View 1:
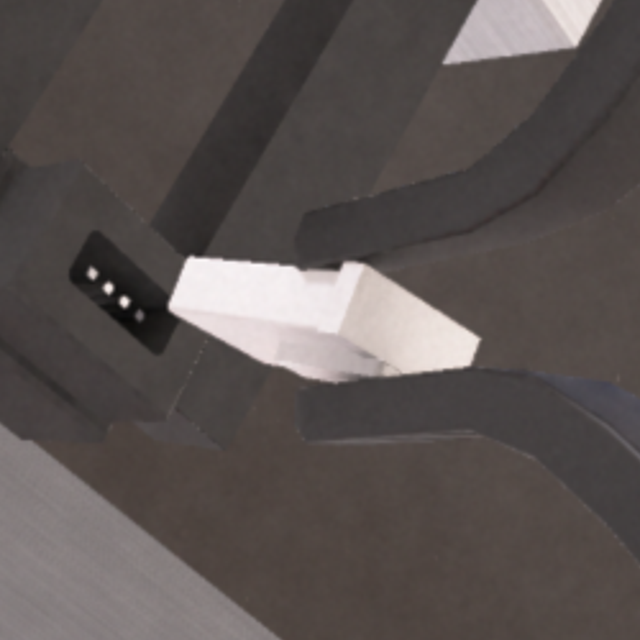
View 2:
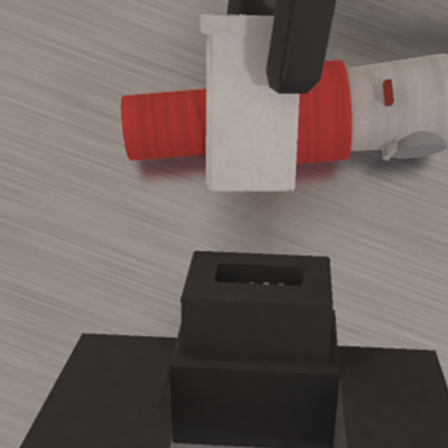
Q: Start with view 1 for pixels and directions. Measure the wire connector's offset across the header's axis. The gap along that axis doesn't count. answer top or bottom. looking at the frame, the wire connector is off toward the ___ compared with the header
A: bottom
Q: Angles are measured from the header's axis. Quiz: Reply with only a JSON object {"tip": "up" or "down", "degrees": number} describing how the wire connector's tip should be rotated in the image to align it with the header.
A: {"tip": "down", "degrees": 6.6}
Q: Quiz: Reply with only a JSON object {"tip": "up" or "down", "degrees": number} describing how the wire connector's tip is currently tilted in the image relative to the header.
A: {"tip": "up", "degrees": 6.6}
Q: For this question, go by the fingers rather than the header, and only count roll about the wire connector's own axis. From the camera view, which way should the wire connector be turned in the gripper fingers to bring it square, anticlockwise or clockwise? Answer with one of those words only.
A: anticlockwise
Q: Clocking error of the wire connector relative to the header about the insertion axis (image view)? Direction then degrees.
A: CCW 12.1 deg
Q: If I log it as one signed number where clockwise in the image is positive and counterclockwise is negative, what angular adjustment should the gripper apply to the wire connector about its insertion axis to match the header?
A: 12.1°
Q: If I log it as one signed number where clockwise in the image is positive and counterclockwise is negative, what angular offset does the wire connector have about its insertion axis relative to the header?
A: -12.1°
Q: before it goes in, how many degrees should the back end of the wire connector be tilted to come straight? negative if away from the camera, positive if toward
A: -5.3°
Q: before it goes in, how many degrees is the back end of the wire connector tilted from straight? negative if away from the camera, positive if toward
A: +5.3°
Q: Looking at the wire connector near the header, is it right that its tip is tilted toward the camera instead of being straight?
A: No
